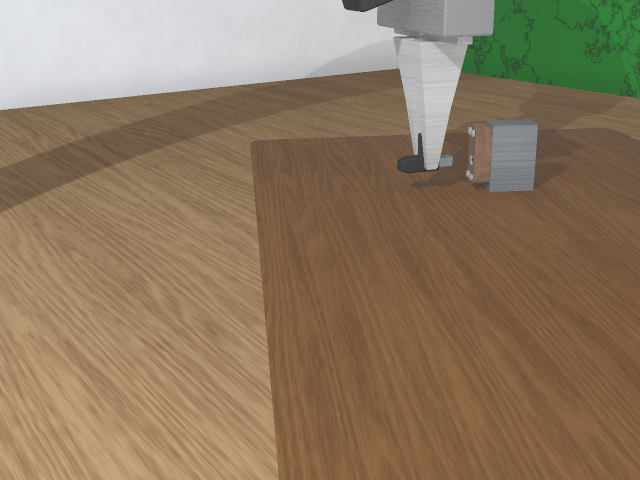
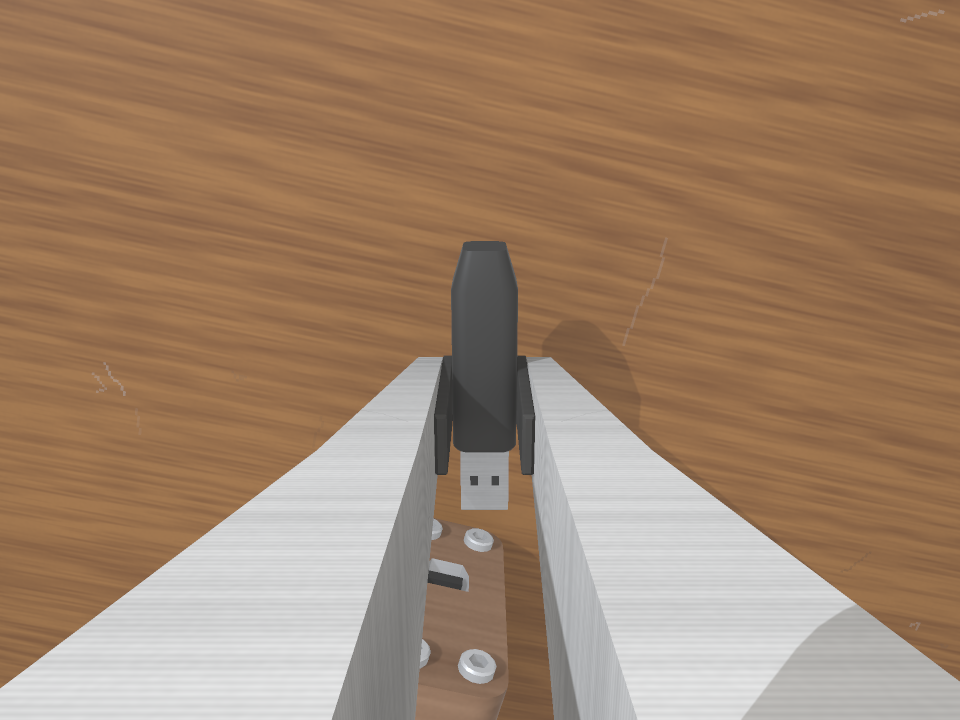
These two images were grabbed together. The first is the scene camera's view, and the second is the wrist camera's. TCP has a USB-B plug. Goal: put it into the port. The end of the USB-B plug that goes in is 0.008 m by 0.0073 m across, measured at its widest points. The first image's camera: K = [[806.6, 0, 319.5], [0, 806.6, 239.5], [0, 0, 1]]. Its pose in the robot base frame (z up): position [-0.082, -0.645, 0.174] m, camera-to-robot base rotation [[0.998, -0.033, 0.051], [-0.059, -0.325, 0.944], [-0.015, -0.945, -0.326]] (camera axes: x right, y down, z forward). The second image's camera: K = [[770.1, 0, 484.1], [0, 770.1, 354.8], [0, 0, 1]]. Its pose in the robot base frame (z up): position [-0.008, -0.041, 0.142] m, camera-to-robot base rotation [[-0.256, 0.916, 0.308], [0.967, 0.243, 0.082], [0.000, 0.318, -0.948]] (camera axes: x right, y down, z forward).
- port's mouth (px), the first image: (471, 160)
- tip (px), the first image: (450, 160)
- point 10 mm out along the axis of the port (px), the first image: (458, 160)
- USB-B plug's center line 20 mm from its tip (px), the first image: (427, 162)
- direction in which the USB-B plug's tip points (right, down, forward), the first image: [0.95, -0.11, 0.29]
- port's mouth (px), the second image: (446, 573)
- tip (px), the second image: (484, 499)
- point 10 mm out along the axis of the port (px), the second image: (460, 526)
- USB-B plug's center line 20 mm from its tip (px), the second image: (484, 393)
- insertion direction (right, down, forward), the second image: [-0.26, 0.92, 0.31]
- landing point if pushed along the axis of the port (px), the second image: (461, 576)
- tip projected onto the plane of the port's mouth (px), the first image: (470, 159)
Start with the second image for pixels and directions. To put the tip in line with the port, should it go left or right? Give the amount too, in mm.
2.8 mm left
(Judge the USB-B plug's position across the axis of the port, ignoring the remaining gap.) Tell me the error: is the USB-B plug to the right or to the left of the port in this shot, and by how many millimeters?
To the right, 2.8 millimeters
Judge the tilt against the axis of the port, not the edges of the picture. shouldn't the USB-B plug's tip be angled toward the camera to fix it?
yes
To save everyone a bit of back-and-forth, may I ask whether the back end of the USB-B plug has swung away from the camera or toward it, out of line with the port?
Toward
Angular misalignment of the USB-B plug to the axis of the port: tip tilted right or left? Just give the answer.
right
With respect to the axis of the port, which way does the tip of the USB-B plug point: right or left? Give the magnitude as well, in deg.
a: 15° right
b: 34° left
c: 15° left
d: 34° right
a
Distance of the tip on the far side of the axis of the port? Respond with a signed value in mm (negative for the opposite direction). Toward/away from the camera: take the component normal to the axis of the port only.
0.6
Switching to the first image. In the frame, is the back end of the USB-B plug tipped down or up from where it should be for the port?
down
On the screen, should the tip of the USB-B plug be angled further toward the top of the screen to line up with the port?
No
